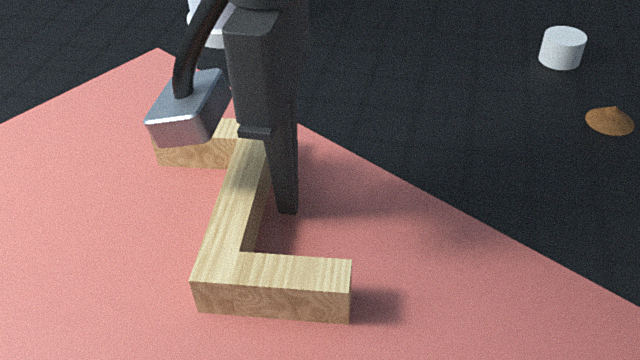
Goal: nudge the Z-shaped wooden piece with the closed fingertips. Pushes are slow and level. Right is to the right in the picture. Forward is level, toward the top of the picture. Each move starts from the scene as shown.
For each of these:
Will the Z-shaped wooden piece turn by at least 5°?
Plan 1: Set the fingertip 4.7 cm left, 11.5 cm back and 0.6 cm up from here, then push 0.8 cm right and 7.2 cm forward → No.
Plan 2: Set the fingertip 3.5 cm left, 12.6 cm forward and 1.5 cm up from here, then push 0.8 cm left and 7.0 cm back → No.
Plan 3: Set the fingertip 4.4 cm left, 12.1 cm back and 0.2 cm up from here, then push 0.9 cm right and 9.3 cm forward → No.
